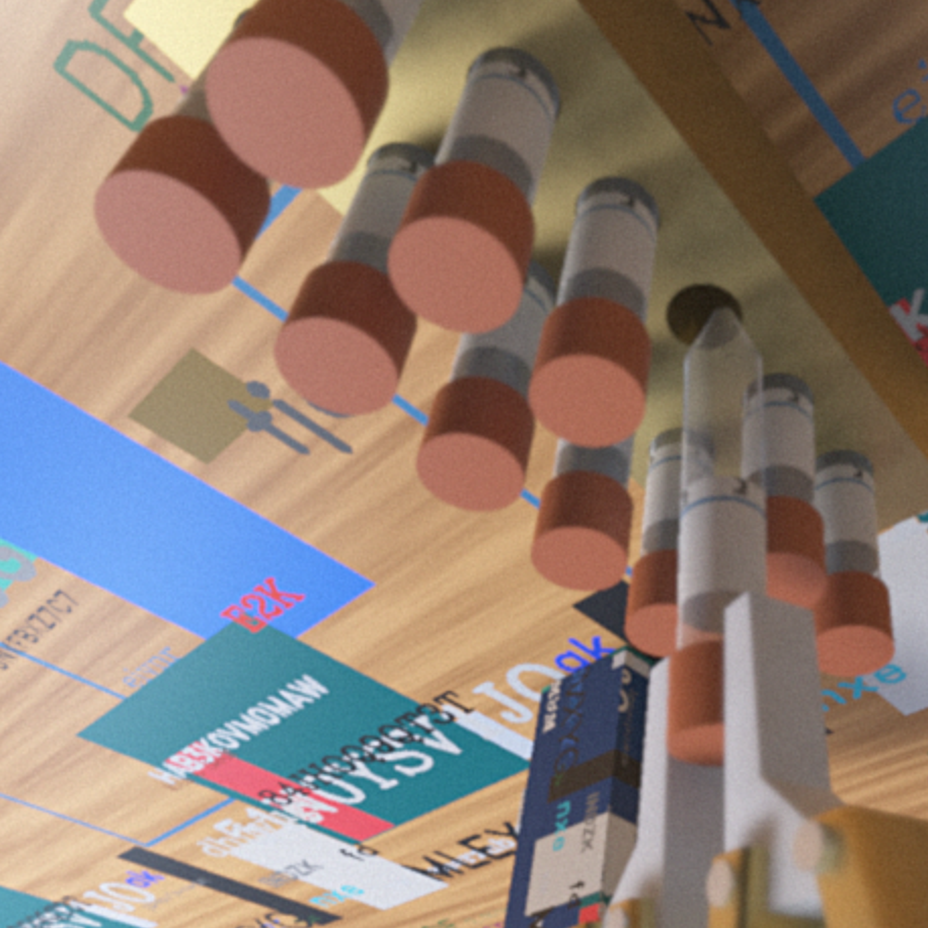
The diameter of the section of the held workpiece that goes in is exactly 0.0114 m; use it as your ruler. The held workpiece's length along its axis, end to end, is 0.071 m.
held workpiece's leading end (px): (723, 314)
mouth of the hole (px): (704, 317)
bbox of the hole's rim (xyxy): [665, 283, 743, 349]
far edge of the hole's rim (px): (702, 349)
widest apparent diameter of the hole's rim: 78 px
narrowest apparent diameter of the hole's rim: 66 px
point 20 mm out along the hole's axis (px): (699, 403)
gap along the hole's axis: 0 mm
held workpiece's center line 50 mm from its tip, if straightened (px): (712, 561)
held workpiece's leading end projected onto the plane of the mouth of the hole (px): (723, 313)

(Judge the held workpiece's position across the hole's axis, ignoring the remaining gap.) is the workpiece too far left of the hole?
no

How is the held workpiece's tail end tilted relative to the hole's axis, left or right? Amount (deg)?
right, 2°

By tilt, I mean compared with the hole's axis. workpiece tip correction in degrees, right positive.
2

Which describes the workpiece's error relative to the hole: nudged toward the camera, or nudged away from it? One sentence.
It's nudged toward the camera.

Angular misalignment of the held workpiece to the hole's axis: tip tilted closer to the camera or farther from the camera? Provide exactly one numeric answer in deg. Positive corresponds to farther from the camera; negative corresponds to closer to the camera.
-8
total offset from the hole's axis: 3 mm
